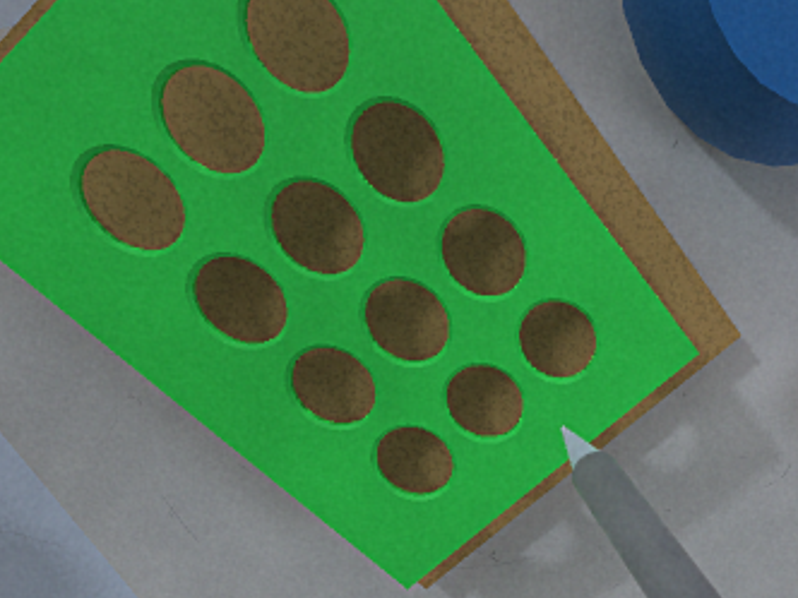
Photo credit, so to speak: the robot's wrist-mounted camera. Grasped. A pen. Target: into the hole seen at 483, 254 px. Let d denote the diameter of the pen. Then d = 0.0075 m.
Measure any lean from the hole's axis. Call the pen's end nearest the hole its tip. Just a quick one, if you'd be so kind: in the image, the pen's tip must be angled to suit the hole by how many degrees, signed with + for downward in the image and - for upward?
+7°

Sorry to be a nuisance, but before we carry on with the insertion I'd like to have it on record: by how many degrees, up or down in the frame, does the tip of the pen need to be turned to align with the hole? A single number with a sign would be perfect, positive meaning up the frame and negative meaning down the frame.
-7°

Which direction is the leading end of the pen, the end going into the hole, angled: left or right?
left

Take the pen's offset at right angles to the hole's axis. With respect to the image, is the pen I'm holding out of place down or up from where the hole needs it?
down

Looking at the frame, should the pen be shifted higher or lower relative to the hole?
Higher

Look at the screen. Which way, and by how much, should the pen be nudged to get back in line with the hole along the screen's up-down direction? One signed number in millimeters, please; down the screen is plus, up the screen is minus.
-23 mm

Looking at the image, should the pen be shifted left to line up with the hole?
Yes

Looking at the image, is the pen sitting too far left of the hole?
No

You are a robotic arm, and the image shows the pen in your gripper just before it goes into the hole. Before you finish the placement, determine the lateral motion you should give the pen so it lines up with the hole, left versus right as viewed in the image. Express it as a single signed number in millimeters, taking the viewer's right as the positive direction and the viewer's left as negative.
-11 mm
